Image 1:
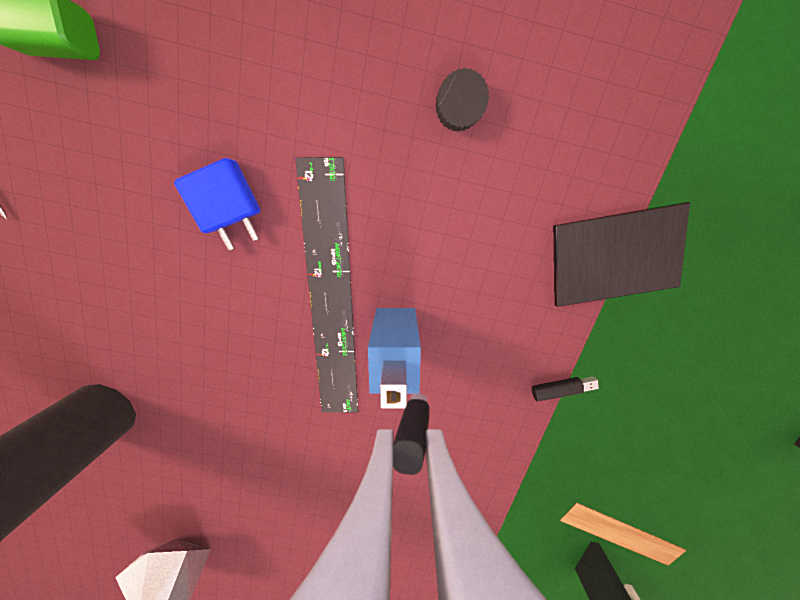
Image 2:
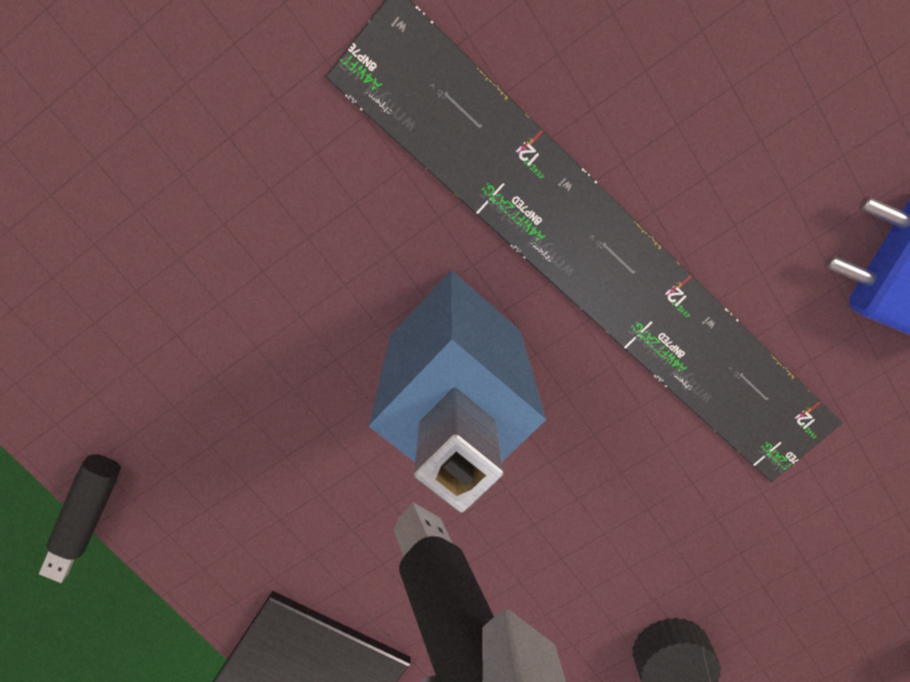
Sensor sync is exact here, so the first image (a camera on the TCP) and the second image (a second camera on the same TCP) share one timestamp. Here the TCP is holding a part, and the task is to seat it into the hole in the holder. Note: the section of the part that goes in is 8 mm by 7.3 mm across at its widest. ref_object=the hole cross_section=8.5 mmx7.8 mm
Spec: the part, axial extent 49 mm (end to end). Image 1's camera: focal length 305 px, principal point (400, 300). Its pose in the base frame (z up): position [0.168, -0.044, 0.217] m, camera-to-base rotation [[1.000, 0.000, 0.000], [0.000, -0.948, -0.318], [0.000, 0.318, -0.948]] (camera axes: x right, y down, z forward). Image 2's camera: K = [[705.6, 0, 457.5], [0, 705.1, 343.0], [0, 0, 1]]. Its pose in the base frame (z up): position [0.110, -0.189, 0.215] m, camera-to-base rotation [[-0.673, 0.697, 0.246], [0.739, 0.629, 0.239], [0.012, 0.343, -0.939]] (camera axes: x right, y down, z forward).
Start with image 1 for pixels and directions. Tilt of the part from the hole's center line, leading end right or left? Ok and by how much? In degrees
8° right

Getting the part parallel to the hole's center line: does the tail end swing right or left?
Right

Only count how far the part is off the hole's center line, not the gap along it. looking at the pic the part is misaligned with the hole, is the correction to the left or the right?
to the left

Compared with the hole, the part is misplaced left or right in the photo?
Right

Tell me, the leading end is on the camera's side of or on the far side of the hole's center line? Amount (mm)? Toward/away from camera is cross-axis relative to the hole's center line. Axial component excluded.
1 mm to the far side

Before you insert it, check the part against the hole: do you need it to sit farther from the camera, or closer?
Closer

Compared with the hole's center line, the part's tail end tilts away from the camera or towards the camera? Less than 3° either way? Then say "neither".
Towards
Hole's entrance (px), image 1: (393, 397)
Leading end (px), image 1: (419, 401)
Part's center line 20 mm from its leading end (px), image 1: (415, 419)
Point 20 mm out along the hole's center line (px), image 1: (392, 425)
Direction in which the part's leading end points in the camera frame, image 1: [0.15, -0.05, 0.99]
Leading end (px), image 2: (414, 522)
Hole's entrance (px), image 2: (458, 475)
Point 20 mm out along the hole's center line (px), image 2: (460, 533)
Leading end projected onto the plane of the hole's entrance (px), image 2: (415, 514)
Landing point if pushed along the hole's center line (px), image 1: (419, 397)

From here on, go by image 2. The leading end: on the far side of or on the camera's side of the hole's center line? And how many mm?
10 mm to the far side

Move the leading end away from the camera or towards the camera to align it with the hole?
Towards

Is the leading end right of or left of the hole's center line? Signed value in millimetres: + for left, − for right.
9

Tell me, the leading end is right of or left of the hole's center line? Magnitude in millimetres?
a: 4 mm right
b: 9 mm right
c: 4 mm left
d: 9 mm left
d
